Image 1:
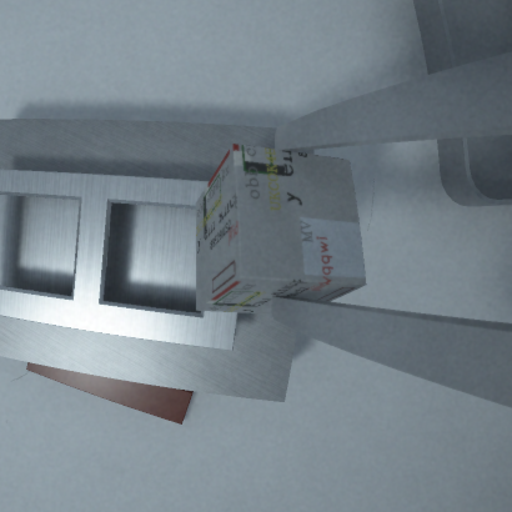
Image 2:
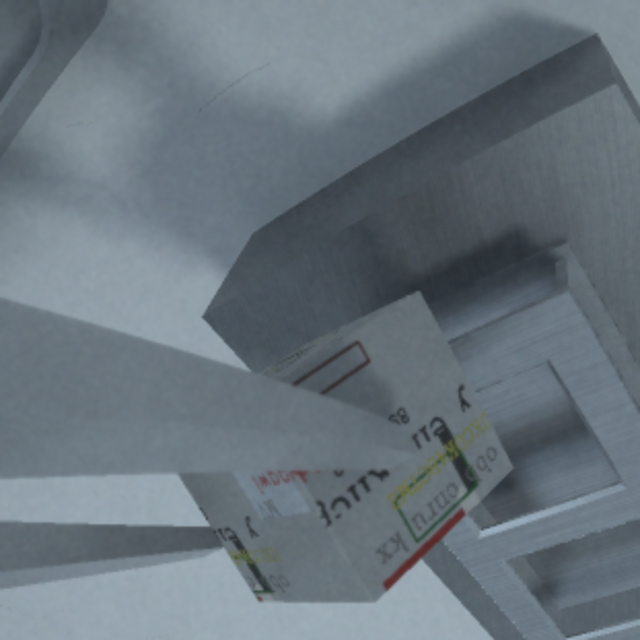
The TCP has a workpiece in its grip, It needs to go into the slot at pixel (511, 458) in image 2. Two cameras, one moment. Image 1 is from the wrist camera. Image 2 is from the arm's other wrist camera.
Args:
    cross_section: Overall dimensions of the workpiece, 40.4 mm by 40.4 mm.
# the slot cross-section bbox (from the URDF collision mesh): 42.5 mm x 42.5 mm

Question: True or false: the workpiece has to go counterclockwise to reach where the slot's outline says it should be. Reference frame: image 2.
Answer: False.

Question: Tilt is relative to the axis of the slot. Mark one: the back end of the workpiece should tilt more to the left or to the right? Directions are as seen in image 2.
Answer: right

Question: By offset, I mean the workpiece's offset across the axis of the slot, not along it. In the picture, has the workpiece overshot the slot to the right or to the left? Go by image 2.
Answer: It has overshot to the left.

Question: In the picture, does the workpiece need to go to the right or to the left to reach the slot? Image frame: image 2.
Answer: It needs to go to the right.

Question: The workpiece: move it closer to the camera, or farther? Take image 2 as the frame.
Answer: Farther

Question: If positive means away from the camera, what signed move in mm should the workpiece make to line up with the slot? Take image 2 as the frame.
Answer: +27.6 mm

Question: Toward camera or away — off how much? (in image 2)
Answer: 27.6 mm toward the camera.
